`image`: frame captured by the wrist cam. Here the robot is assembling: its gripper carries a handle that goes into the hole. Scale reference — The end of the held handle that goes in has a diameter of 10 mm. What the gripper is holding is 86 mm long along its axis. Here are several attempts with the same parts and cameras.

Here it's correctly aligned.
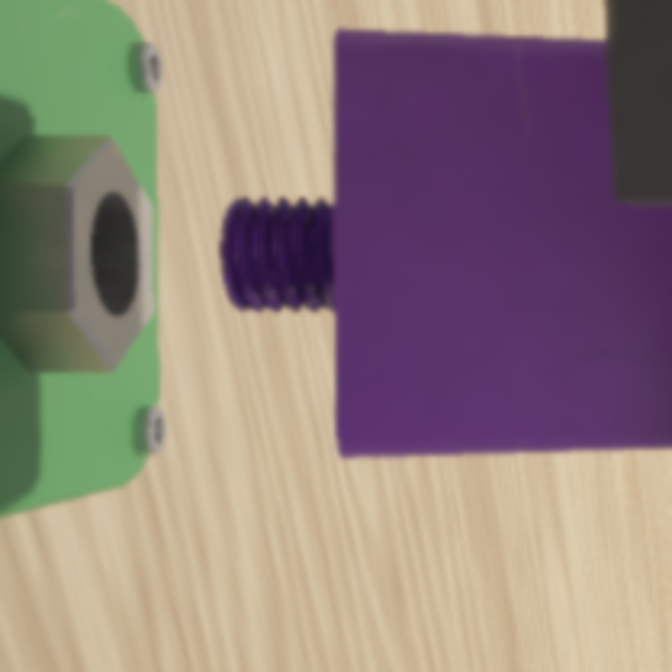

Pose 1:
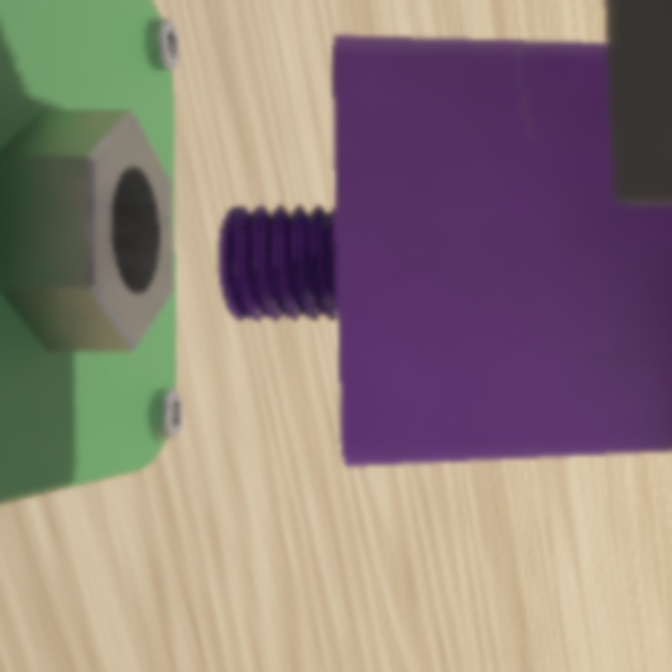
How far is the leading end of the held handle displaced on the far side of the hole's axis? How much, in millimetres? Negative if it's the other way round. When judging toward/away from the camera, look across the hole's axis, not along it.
1.6
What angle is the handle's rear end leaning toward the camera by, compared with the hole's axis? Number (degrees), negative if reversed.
-1
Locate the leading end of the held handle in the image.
(233, 263)

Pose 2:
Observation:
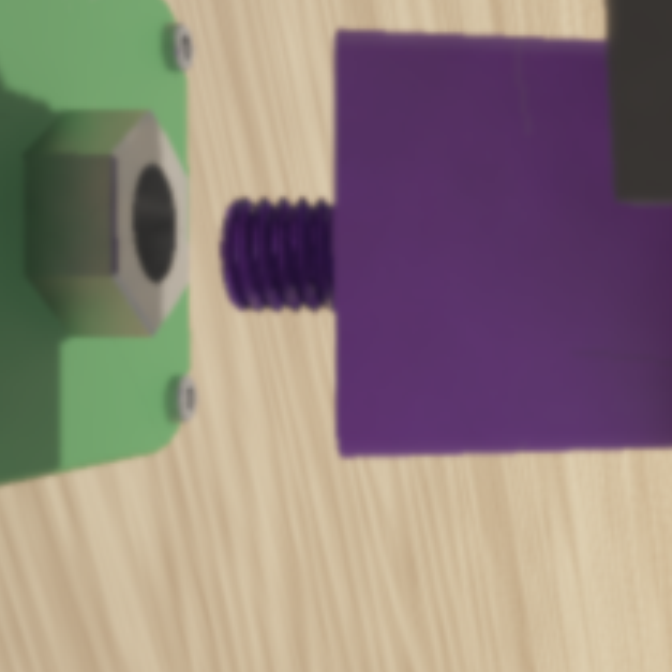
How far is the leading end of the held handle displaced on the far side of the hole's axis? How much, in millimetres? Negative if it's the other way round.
-4.9
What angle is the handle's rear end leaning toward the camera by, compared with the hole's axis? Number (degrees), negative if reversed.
0
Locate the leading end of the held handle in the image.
(236, 254)

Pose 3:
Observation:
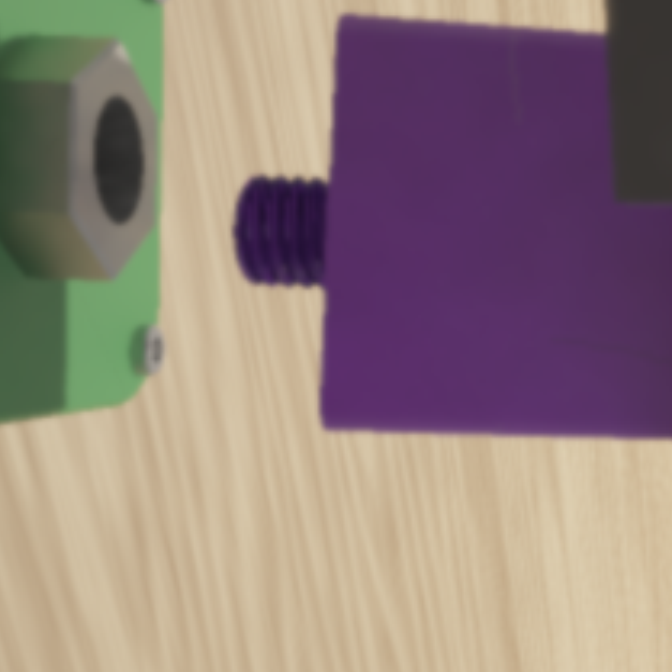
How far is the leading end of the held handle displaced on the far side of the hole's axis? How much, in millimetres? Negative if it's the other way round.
6.6
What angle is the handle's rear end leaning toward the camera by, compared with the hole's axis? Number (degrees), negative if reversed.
5
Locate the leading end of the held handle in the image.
(253, 230)

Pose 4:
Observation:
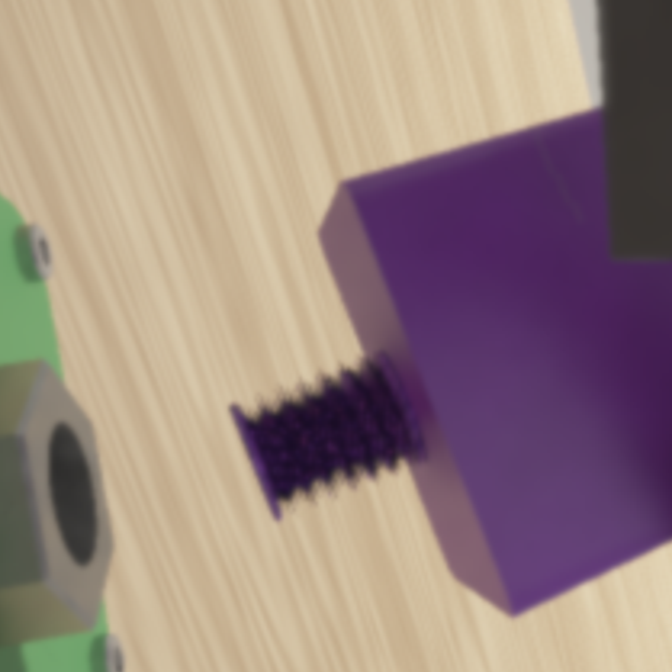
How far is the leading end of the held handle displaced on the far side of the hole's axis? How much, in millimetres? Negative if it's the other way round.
2.8
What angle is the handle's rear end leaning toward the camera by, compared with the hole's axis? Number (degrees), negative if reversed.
-10
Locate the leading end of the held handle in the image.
(250, 464)
